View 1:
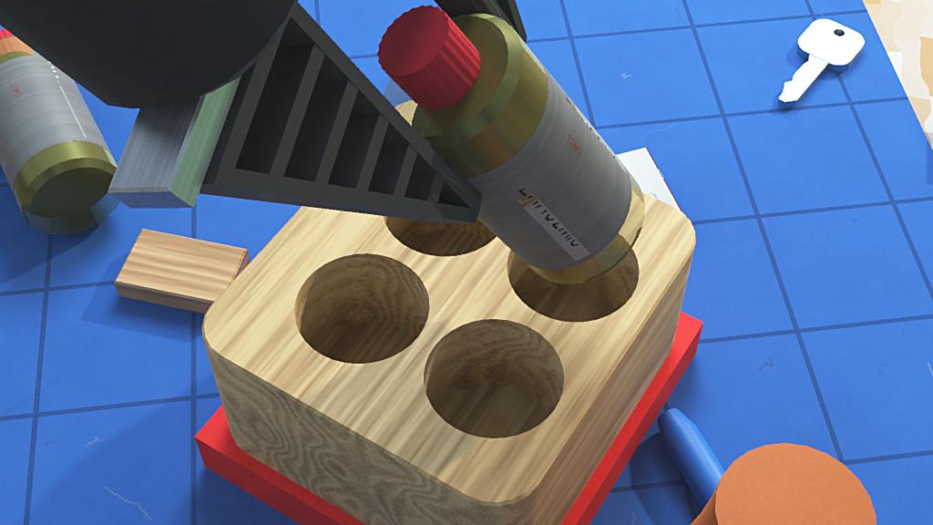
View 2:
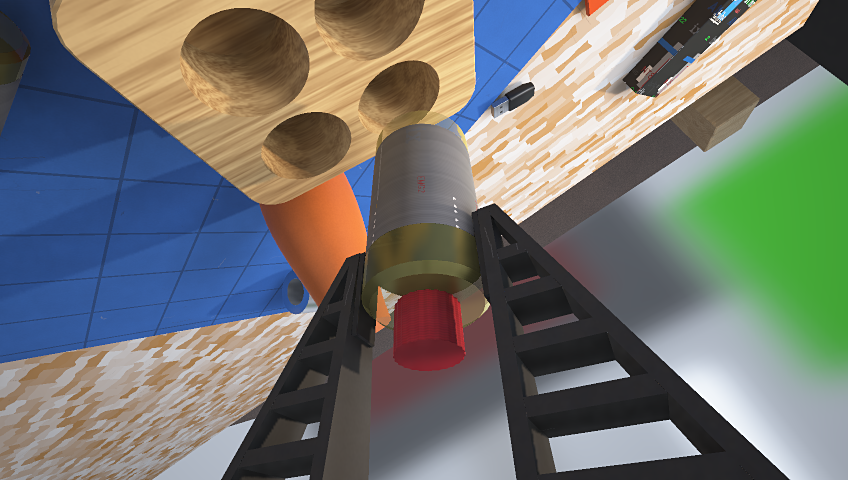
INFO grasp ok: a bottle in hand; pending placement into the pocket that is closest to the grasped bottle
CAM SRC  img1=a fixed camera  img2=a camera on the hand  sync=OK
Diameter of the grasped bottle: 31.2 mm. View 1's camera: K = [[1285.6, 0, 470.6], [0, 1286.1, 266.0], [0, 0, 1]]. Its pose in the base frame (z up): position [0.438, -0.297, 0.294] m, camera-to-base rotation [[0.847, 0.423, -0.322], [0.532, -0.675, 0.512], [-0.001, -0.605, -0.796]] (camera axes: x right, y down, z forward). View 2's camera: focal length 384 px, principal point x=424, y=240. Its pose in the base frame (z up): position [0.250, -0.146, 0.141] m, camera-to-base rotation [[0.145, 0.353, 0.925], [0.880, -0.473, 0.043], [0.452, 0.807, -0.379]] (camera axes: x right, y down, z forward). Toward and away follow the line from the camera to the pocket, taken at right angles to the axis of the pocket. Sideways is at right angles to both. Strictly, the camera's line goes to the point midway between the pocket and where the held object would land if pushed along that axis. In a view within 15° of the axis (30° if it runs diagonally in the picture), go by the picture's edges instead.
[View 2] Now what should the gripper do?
Swing the bottle's rear end 16.7 deg right and 25.3 deg to the far side, pivoting on its leading end. Move the bottle 2.6 mm right and 2.5 mm to the near side. Then guide it straight in.
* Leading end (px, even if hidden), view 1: x=585, y=226
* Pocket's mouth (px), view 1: x=572, y=268
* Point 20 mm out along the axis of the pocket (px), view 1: x=578, y=215
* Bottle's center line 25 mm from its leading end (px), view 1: x=536, y=173
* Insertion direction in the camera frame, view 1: [0.00, 0.60, 0.80]
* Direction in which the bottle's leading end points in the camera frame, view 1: [0.49, 0.43, 0.76]
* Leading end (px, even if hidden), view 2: x=421, y=148
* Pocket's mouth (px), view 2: x=400, y=100
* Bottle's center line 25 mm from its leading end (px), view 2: x=423, y=197
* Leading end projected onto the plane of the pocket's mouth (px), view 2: x=396, y=109
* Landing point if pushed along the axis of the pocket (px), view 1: x=579, y=279

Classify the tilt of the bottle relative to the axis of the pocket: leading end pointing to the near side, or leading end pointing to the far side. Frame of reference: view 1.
Far side

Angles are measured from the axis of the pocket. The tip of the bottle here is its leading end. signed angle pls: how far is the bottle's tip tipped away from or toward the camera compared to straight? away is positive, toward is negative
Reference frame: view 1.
+11.9°
